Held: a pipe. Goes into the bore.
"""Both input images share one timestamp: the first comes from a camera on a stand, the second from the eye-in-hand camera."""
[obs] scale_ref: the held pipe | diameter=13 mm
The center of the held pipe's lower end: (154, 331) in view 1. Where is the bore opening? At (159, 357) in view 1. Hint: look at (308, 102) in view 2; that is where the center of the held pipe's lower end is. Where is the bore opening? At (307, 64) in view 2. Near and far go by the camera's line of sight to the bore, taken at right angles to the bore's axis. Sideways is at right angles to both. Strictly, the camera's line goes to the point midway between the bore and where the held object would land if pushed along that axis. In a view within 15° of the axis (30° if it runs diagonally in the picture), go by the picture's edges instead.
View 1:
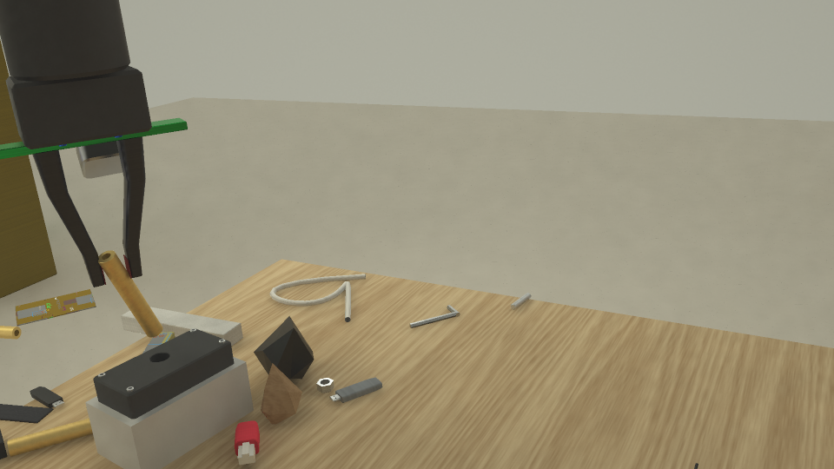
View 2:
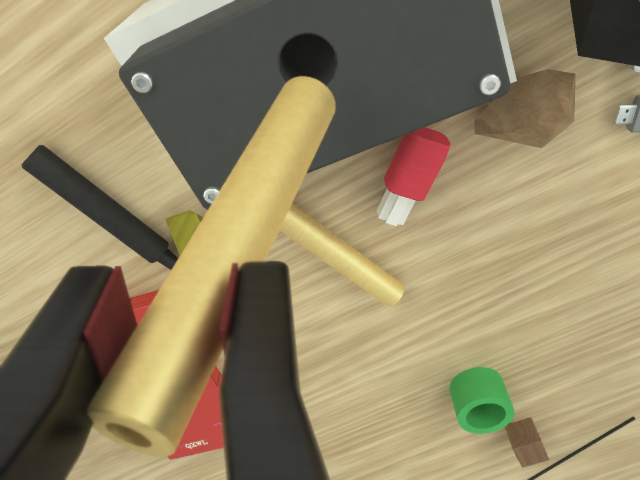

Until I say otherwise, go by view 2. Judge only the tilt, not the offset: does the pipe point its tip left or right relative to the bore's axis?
Right
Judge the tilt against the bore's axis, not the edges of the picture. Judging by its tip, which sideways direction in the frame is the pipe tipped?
Right
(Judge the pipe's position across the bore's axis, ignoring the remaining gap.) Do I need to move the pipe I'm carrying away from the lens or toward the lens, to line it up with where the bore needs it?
I need to move it toward the lens.
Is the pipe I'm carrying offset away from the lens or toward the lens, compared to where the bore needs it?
It's offset away from the lens.
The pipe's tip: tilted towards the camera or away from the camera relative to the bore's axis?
Towards
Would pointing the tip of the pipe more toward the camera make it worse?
Yes
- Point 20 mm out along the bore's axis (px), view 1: (155, 334)
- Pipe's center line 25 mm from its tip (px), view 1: (140, 309)
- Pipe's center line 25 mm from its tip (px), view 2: (270, 172)
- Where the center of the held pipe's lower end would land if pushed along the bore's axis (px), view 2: (308, 70)
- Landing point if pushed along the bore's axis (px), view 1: (160, 357)
